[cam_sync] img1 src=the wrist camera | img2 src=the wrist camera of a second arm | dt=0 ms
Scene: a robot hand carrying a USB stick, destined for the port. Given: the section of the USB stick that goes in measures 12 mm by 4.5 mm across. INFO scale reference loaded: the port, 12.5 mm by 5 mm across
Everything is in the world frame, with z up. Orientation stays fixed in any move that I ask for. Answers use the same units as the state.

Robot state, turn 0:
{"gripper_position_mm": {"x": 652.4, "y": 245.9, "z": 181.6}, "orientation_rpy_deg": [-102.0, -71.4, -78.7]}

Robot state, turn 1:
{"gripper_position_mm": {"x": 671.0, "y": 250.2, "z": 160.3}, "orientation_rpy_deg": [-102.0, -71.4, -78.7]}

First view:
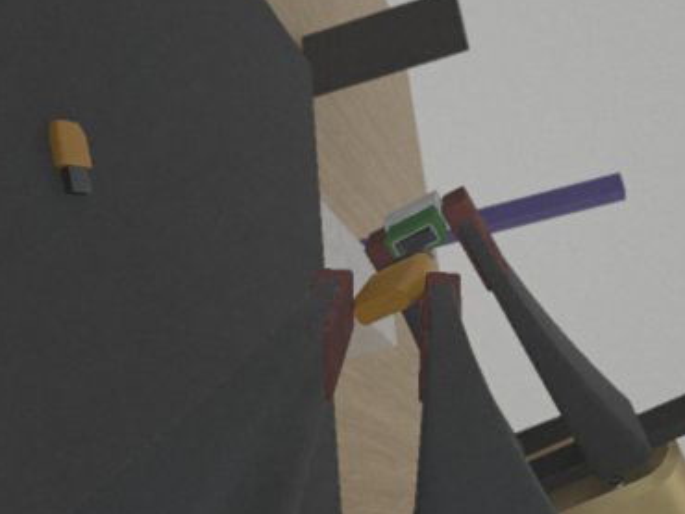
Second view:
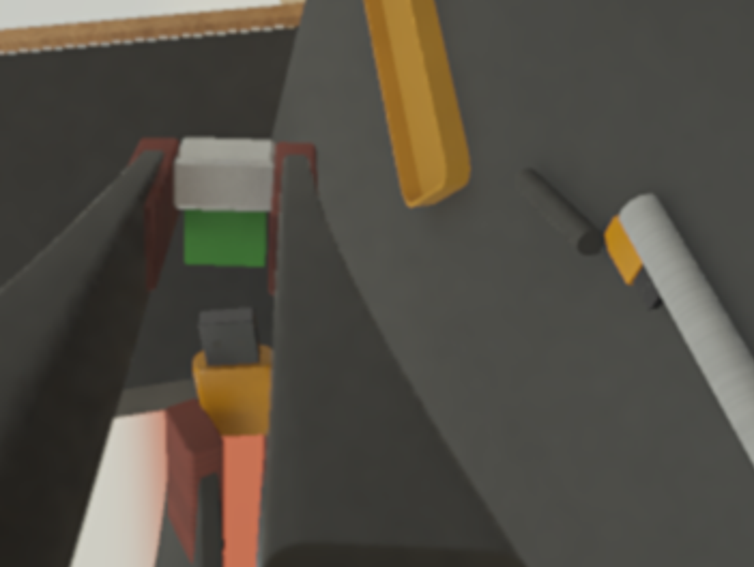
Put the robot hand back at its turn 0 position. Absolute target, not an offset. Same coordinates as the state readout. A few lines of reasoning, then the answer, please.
Now at {"x": 671.0, "y": 250.2, "z": 160.3}
Move by {"x": -18.6, "y": -4.3, "z": 21.3}
x: 671.0 - 18.6 = 652.4
y: 250.2 - 4.3 = 245.9
z: 160.3 + 21.3 = 181.6
Answer: {"x": 652.4, "y": 245.9, "z": 181.6}
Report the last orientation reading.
[-102.0, -71.4, -78.7]
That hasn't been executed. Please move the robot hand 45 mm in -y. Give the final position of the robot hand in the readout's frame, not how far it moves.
{"x": 671.0, "y": 205.2, "z": 160.3}
